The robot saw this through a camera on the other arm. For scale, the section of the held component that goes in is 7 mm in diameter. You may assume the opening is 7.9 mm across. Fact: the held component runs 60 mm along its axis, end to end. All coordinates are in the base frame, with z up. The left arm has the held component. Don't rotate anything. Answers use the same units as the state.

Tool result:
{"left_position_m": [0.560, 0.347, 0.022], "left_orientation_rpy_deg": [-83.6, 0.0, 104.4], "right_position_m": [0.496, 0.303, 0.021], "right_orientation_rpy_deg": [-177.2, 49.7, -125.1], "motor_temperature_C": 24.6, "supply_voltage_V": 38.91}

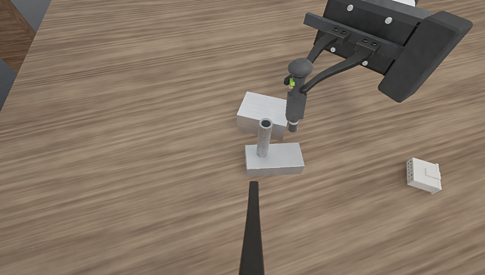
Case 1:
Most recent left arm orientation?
[-83.6, 0.0, 104.4]

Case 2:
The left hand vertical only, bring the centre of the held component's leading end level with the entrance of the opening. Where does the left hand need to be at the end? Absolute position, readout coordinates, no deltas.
[0.560, 0.347, 0.021]
